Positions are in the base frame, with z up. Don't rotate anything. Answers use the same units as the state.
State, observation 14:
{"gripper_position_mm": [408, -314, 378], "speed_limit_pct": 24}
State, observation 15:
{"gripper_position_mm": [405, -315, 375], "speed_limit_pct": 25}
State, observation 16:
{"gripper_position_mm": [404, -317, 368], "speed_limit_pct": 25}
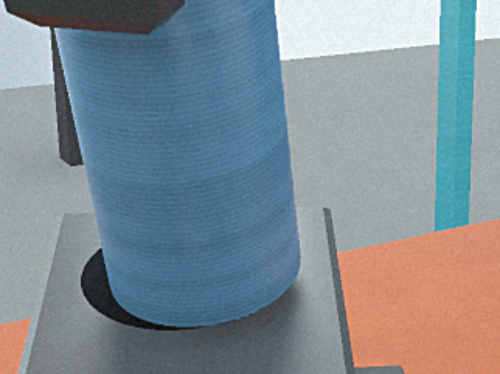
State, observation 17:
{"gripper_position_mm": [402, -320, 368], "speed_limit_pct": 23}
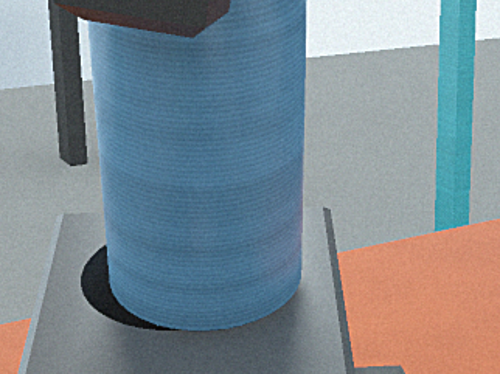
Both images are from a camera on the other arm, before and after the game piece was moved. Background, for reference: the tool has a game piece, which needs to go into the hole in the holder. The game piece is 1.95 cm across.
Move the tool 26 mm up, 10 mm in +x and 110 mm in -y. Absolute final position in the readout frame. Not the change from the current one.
[412, -430, 394]
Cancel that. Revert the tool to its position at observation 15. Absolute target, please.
[405, -315, 375]
